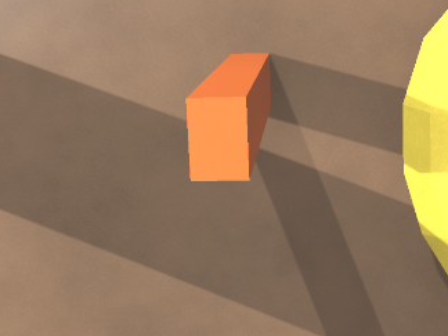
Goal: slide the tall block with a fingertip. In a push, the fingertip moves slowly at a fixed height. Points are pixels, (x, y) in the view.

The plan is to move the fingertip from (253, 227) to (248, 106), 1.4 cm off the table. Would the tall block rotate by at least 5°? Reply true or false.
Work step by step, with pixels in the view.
In the view, it goes mostly up.
The center of mass is at (238, 103). Projected to the push's height, it's at (248, 85).
The push's line passes through the center of mass.
Pushing up, through the center of mass, slides it with almost no turn.
Answer: false
